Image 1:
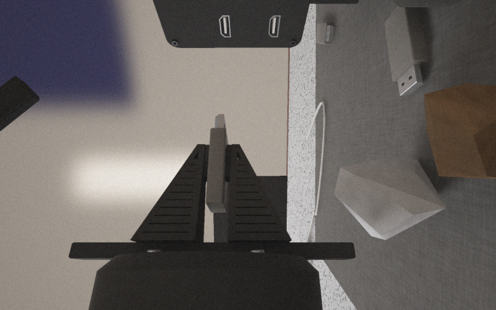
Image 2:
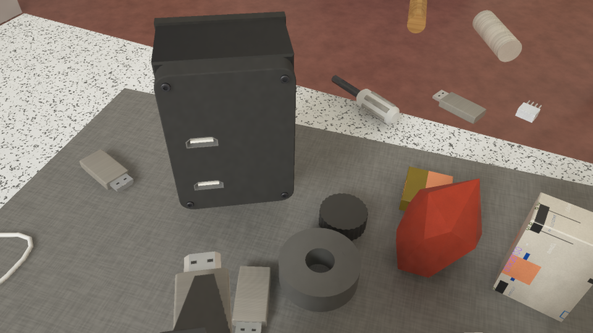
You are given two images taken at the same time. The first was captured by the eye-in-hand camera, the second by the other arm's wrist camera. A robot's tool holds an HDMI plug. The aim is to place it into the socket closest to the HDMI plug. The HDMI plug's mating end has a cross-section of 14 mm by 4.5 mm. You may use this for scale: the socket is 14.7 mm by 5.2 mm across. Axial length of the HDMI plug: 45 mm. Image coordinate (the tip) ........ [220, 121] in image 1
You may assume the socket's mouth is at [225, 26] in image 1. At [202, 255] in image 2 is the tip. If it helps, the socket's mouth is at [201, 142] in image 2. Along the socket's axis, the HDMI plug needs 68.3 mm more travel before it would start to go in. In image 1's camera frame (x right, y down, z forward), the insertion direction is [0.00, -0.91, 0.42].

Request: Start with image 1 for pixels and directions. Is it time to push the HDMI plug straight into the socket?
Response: Yes. It's lined up and straight, so push it straight in.
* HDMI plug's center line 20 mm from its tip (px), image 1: [219, 157]
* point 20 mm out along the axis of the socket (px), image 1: [223, 50]
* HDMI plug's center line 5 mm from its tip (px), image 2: [202, 266]
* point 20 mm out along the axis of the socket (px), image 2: [202, 170]
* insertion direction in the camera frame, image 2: [-0.15, -0.68, 0.71]
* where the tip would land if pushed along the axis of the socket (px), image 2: [201, 142]
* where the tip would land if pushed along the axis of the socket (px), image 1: [225, 27]
